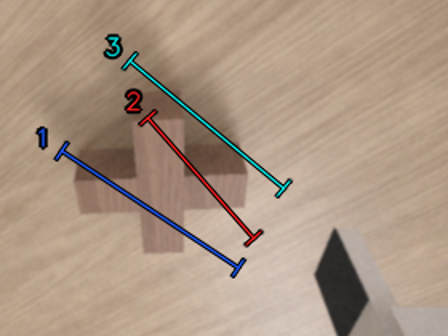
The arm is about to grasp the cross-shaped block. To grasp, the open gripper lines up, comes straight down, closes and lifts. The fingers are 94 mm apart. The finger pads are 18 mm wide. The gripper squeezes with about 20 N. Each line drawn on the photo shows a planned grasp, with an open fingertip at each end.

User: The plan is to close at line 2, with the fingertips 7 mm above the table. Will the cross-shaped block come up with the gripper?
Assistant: No.
